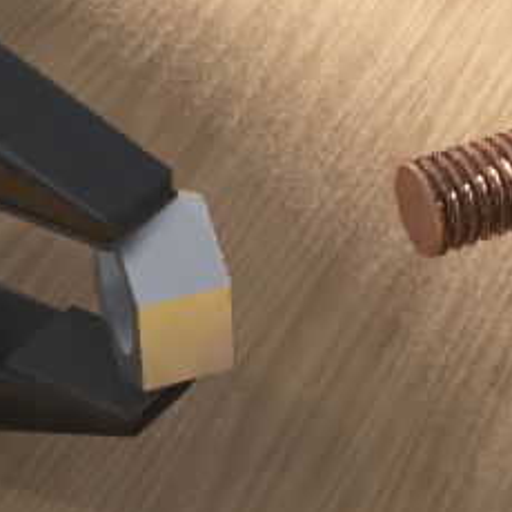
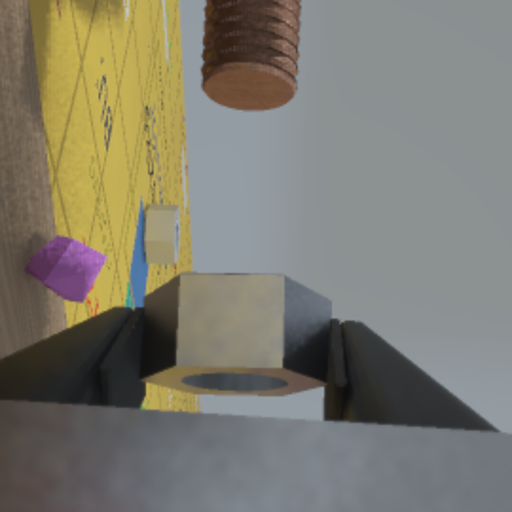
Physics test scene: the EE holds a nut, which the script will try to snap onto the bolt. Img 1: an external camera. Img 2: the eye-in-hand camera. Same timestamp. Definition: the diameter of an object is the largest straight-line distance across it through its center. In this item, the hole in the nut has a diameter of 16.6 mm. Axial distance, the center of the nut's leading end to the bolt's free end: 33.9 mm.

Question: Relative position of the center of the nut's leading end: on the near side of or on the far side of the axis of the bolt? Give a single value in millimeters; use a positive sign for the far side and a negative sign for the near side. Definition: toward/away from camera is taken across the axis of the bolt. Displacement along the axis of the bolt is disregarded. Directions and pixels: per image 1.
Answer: 0.1

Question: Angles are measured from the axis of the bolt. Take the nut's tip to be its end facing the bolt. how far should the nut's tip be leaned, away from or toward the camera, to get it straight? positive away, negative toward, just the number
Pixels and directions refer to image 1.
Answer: +1.9°

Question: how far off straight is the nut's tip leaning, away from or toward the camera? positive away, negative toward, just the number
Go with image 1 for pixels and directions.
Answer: -1.9°

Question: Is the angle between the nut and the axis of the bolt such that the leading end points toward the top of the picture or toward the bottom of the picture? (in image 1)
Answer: Down

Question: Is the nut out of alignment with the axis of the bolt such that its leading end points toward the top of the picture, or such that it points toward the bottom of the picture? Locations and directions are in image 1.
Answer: Down

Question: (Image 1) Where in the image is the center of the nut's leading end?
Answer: (206, 276)

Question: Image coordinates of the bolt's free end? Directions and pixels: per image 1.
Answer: (415, 210)

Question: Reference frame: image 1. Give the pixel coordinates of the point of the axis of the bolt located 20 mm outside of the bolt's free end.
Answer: (294, 248)

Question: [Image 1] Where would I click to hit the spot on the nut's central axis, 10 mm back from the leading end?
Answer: (140, 292)

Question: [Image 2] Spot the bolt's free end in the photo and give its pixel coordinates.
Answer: (248, 91)

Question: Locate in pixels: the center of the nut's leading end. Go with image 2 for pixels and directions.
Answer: (237, 297)

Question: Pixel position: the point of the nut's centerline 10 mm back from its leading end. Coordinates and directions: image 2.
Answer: (235, 359)

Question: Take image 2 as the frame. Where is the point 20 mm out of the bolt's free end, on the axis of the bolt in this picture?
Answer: (242, 211)

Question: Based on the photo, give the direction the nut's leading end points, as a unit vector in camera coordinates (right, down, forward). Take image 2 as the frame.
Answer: [0.02, -0.98, 0.17]

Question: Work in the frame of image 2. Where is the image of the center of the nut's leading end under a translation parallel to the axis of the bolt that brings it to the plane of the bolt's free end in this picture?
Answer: (247, 91)

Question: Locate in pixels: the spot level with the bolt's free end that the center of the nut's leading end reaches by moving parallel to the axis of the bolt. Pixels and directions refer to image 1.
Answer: (415, 211)

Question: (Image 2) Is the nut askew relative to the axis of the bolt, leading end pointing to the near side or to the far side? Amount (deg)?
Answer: 3.6° to the far side
